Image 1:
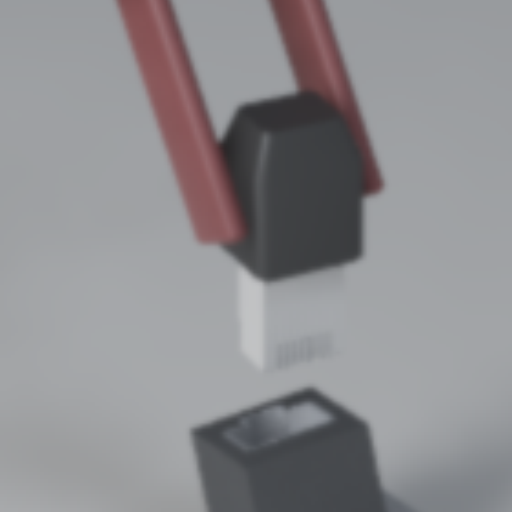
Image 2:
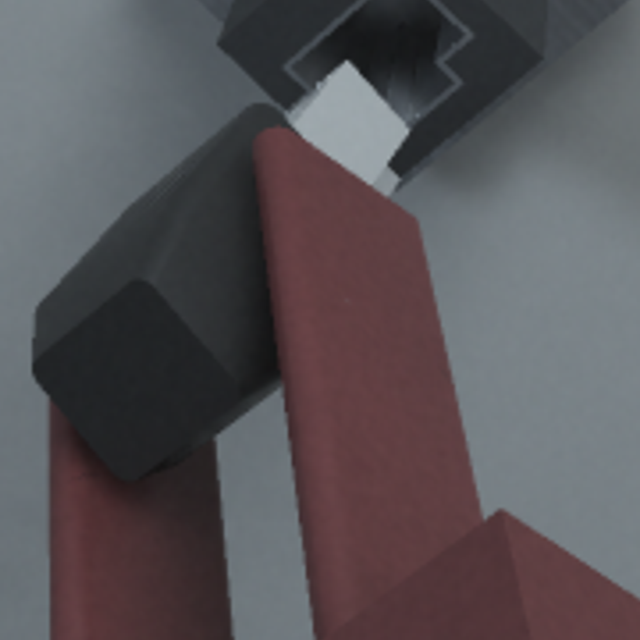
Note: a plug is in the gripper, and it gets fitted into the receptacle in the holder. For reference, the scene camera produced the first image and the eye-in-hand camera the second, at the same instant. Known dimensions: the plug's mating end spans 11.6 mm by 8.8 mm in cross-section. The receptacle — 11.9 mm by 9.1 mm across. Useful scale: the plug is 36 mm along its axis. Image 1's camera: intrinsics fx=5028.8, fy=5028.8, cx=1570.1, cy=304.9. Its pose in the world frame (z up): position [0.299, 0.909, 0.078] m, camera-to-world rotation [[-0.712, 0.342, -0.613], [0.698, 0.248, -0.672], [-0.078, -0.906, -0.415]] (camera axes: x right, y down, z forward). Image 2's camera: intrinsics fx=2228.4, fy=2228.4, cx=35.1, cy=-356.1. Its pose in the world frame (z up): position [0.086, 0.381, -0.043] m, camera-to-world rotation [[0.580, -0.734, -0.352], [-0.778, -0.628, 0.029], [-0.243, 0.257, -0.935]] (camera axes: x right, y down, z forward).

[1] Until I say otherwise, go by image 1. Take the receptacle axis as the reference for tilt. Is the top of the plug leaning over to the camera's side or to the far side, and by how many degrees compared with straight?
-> To the camera's side, 7 degrees.
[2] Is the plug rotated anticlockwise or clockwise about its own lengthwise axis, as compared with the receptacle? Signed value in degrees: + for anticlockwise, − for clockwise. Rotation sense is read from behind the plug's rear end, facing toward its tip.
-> 0
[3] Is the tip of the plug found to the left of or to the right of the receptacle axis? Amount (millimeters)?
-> 3.7 mm right
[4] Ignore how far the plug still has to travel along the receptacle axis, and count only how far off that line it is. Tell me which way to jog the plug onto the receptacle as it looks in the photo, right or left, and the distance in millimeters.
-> Left, 3.7 millimeters
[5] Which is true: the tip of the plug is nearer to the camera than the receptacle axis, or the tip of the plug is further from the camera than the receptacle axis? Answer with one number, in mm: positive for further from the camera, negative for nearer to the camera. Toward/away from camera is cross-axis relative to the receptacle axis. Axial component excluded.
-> 1.3
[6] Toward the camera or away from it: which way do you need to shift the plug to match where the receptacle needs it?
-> Toward
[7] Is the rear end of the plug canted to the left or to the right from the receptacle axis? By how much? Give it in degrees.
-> 9° right
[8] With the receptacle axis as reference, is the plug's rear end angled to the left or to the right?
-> Right
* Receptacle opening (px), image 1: (279,426)
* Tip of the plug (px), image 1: (293,352)
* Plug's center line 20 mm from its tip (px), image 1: (291,219)
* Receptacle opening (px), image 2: (377,51)
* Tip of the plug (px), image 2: (324,138)
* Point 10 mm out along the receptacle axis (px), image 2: (363,111)
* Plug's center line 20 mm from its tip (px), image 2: (228,261)
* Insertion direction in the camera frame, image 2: [0.24, -0.26, 0.94]
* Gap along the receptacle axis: 9.5 mm
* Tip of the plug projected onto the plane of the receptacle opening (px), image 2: (339,80)
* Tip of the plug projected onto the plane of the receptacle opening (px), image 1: (306,417)
